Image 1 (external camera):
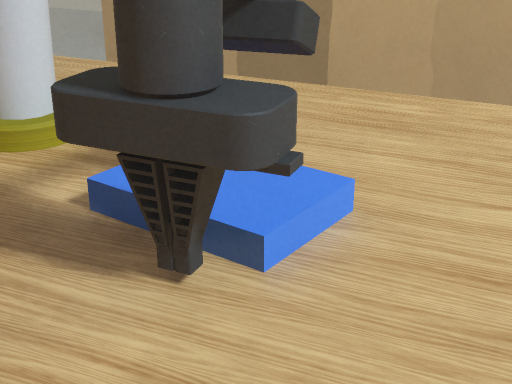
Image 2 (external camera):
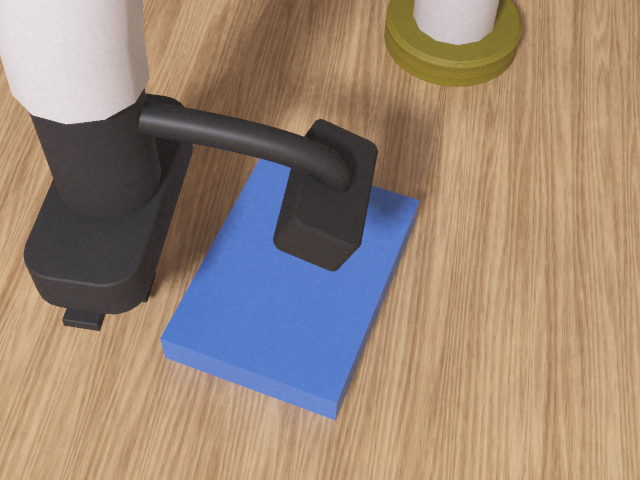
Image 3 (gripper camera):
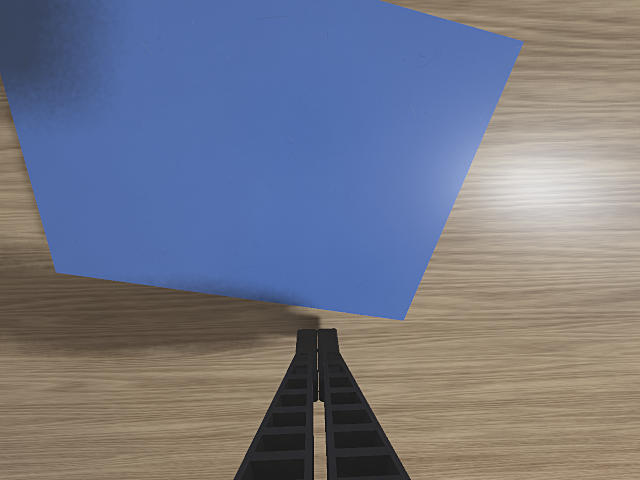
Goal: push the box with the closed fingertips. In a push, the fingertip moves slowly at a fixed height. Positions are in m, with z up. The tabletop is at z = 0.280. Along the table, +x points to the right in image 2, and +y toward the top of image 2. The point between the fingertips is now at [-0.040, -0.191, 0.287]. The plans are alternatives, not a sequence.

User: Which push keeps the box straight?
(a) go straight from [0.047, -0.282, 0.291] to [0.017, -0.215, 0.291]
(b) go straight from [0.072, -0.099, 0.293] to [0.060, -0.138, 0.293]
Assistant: (b)

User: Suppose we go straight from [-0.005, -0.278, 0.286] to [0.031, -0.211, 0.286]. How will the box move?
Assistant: It slides along with almost no turn.

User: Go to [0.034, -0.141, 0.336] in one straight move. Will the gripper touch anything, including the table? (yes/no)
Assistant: no

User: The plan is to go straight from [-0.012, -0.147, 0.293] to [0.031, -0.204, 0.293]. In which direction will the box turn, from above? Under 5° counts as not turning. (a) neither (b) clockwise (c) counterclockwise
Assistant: c

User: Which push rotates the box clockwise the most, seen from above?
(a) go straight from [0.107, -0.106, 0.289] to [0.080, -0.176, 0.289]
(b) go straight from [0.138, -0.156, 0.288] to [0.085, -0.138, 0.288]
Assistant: (a)

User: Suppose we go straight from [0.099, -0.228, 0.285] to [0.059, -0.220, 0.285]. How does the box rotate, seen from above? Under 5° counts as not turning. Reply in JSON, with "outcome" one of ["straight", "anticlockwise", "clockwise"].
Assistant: {"outcome": "clockwise"}

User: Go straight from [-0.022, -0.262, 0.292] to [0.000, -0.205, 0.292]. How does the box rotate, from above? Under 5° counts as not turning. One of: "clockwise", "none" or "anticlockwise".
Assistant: clockwise

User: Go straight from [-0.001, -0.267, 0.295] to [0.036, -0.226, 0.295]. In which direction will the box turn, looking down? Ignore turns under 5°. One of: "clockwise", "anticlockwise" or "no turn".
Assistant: anticlockwise

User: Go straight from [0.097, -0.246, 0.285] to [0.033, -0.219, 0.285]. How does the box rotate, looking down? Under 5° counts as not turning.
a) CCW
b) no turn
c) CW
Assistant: c

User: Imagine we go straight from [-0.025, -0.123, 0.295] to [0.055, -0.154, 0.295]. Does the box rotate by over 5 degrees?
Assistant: Yes

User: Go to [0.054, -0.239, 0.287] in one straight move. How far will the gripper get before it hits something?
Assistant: About 0.019 m
